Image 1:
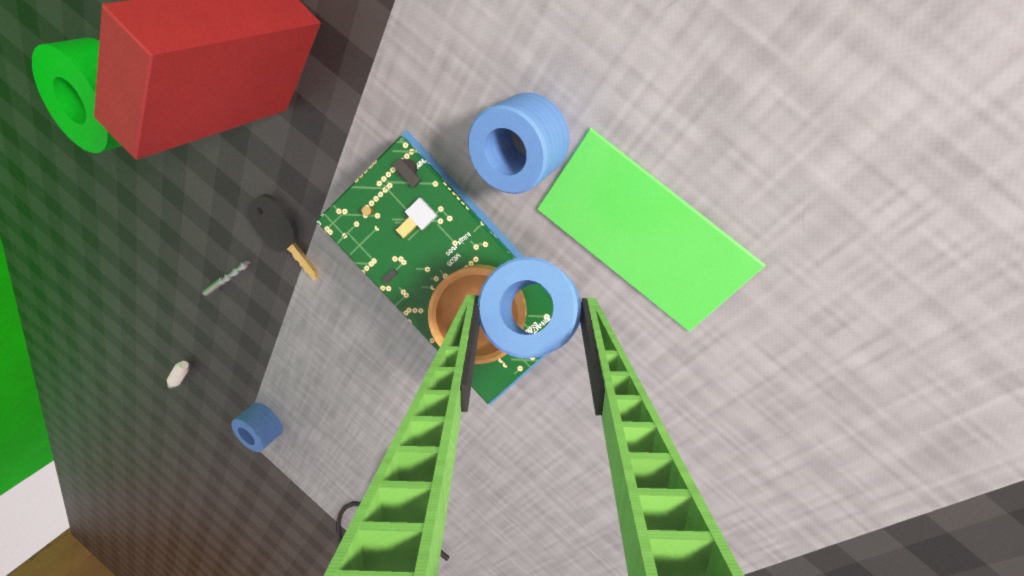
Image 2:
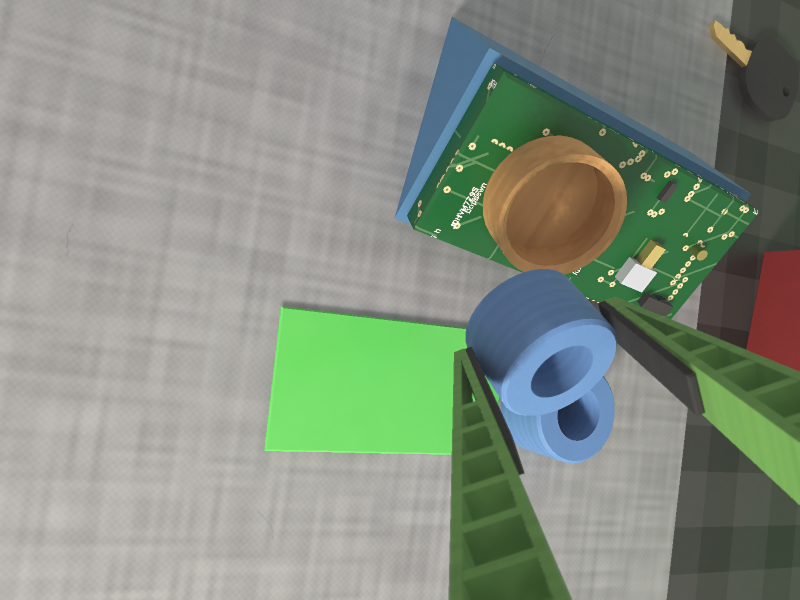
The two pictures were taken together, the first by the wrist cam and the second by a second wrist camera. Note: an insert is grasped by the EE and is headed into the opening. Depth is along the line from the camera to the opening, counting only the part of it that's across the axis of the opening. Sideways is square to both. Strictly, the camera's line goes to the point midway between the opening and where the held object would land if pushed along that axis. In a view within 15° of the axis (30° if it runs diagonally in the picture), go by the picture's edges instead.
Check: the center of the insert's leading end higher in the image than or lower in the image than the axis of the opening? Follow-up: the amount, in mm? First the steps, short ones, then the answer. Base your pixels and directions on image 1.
Leading end at [535, 308], opening at [476, 316]
Gap along the axis ≈ 22.1 mm
Pushed straight in, it lands at [537, 298]
Its miss has a component of 18.0 px up in the image
Scale that way ≈ 2.8 px/mm
Offset = 18.0 / 2.8 = 6.4 mm
=> 6.4 mm higher

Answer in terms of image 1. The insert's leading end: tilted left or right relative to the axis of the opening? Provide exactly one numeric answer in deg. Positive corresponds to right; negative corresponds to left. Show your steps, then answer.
Leading end at [535, 308]
10 mm back along its center line: [530, 308]
If it were straight, that would be at [534, 313]
The difference has a component of 4.2 px left
At about 3.39 px/mm, that's 4.2 / 3.39 = 1.2 mm
Its tail end leans asin(1.2 / 10) = 7° that way, so its leading end points right
=> 7

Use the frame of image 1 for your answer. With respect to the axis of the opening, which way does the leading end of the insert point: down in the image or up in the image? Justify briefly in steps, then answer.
Leading end at [535, 308]
10 mm back along its center line: [530, 308]
If it were straight, that would be at [534, 313]
The difference has a component of 5.8 px up in the image
At about 3.34 px/mm, that's 5.8 / 3.34 = 1.7 mm
Its tail end leans asin(1.7 / 10) = 10° that way, so its leading end points down in the image
=> Down

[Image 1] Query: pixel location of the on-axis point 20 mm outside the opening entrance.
[468, 326]

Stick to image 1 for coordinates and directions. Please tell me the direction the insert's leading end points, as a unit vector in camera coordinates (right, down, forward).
[0.19, 0.05, 0.98]

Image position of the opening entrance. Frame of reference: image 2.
[563, 218]

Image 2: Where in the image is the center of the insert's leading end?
[520, 318]

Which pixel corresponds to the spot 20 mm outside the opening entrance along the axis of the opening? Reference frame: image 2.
[597, 257]

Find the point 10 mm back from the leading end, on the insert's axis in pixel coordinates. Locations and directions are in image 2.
[542, 346]

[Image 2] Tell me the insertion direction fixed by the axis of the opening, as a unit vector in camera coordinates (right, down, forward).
[-0.21, -0.55, 0.81]

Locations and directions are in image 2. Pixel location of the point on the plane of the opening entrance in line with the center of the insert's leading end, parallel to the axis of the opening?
[490, 269]

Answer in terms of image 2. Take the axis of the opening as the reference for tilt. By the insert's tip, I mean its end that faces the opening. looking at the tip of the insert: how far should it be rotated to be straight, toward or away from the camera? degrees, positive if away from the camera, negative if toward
+12°

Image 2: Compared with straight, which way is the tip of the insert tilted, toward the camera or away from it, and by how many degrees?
Toward the camera, 12°
